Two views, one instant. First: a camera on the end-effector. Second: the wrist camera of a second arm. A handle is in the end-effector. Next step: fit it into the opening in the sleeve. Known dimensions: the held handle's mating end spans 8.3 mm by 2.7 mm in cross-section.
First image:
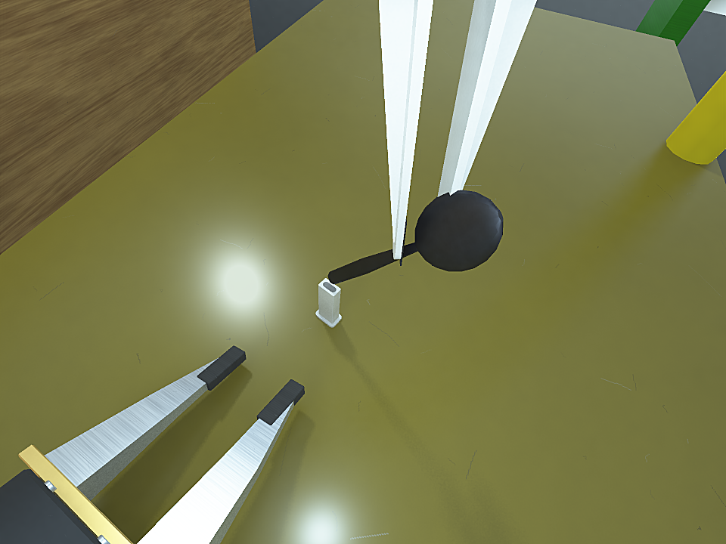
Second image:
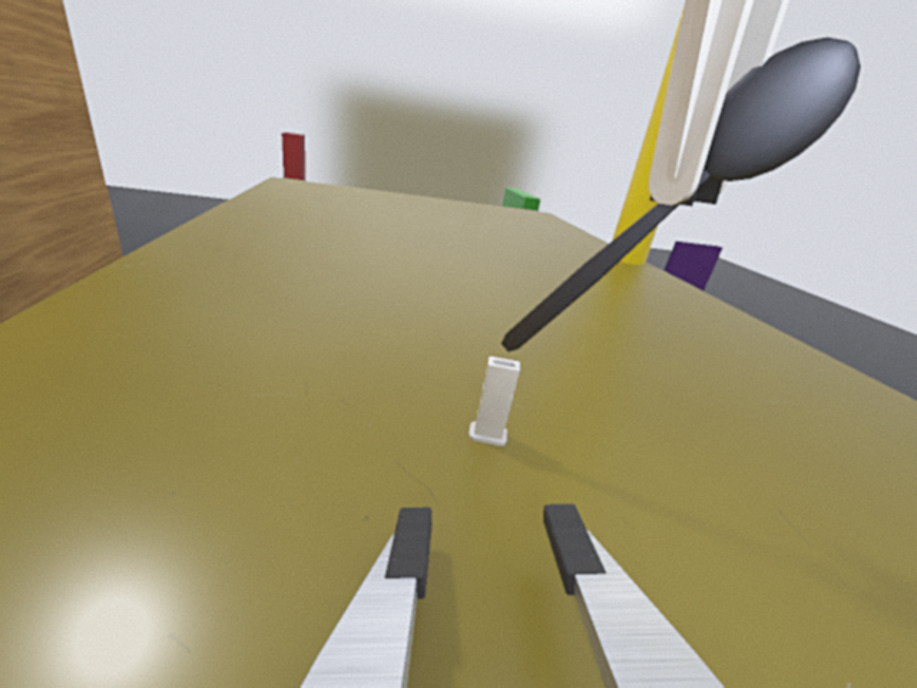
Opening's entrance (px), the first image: (329, 287)
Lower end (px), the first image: (329, 278)
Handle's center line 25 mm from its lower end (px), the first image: (347, 272)
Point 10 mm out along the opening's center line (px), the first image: (329, 277)
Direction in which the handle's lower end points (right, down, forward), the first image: [-0.47, 0.16, 0.87]
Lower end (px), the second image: (505, 347)
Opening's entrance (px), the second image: (504, 363)
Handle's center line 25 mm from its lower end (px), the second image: (551, 307)
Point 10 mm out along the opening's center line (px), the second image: (509, 341)
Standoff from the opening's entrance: 6.5 mm
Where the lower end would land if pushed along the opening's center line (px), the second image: (501, 361)
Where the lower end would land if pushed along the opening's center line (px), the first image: (329, 284)

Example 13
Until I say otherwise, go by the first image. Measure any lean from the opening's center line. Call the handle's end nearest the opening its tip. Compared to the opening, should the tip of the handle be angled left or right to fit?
Right.

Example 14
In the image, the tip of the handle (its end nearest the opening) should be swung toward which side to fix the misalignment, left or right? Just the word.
right

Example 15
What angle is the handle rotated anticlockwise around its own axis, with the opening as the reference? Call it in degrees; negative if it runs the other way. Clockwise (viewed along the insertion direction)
-23

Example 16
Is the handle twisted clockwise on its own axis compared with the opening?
Yes

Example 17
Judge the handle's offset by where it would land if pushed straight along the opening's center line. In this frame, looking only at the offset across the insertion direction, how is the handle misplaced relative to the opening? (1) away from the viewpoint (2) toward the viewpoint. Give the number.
1

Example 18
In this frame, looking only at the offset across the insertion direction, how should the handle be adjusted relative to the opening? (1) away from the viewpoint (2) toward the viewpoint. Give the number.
2

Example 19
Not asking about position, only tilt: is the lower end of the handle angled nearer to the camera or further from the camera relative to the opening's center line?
Further

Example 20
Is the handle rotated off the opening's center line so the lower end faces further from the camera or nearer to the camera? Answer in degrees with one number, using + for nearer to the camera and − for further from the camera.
-24

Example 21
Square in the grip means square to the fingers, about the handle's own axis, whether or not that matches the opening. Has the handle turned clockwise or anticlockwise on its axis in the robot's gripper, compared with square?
Anticlockwise
